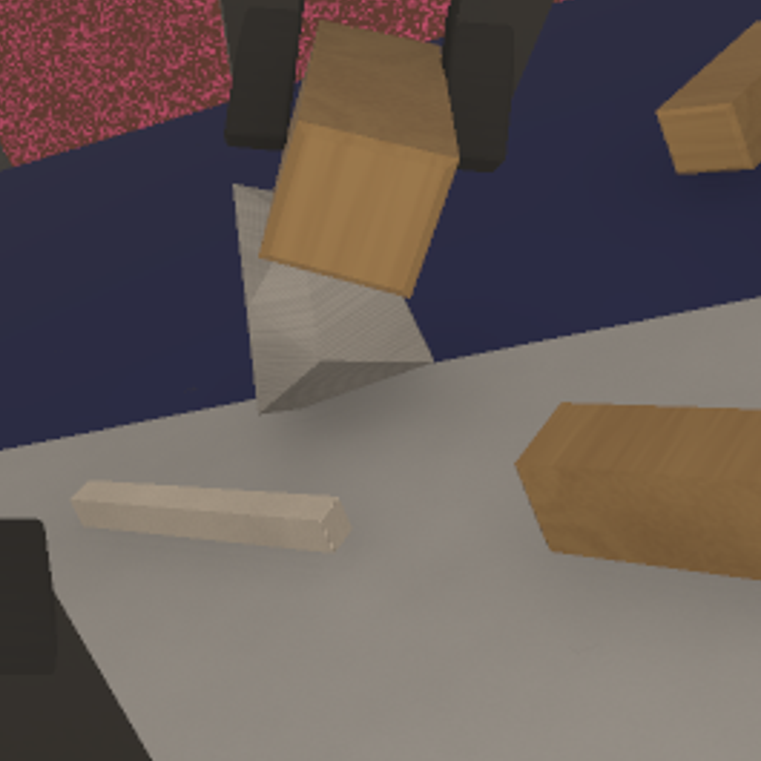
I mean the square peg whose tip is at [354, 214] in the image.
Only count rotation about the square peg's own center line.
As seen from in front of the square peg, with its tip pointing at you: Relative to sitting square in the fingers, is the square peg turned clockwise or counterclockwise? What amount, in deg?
Clockwise, 7.9°
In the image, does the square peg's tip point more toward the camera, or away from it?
Toward
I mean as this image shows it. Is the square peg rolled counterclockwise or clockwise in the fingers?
Clockwise
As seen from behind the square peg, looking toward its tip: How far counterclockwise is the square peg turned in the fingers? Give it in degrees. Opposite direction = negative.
7.9
